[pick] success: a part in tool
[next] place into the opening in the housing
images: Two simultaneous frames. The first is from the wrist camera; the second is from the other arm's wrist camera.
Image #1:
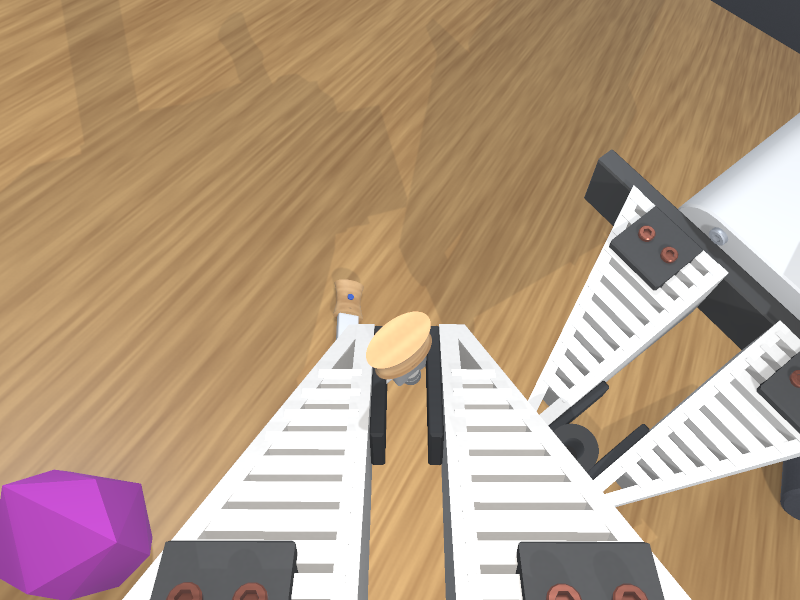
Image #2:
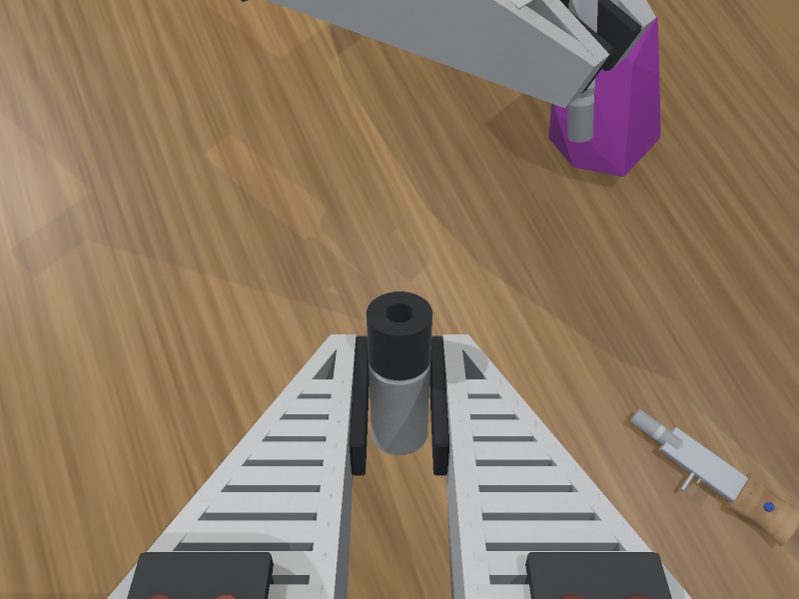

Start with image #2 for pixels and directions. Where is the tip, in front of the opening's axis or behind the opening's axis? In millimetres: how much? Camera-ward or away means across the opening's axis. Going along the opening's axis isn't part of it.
Behind, 26.2 mm
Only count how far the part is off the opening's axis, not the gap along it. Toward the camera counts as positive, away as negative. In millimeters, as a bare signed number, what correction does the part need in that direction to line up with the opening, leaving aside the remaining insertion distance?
26.2
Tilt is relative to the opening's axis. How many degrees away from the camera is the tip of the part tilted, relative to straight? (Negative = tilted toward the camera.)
-3.9°
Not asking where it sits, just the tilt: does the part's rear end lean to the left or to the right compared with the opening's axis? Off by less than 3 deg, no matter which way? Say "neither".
Left
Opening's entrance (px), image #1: (573, 448)
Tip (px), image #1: (410, 374)
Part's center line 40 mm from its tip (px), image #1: (400, 346)
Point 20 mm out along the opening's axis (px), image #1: (588, 432)
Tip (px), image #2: (580, 137)
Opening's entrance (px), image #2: (399, 312)
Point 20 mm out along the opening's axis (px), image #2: (399, 218)
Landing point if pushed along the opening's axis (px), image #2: (561, 240)
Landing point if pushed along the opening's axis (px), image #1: (415, 399)
